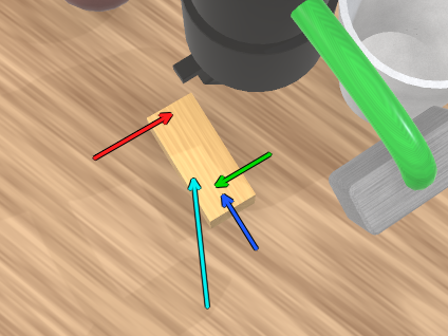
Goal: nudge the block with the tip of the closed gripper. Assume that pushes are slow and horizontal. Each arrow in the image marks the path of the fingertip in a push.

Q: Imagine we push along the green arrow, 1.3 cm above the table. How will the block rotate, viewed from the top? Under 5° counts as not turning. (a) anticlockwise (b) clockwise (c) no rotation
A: b
